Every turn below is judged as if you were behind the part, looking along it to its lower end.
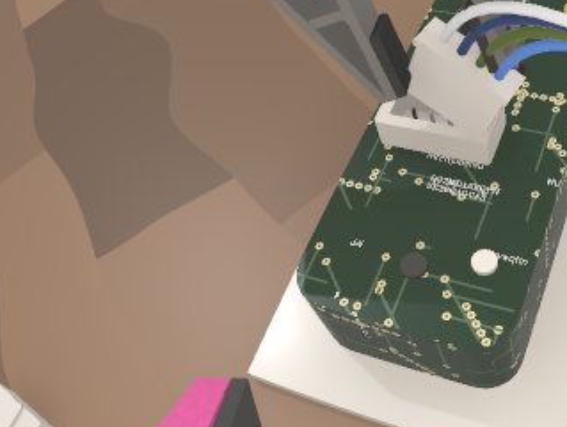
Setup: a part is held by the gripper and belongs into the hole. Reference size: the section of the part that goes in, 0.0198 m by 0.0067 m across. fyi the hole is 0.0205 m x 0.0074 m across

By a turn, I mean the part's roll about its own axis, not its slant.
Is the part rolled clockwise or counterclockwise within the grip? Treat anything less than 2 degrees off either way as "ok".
Clockwise

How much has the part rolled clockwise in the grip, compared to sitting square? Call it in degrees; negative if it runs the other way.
+35
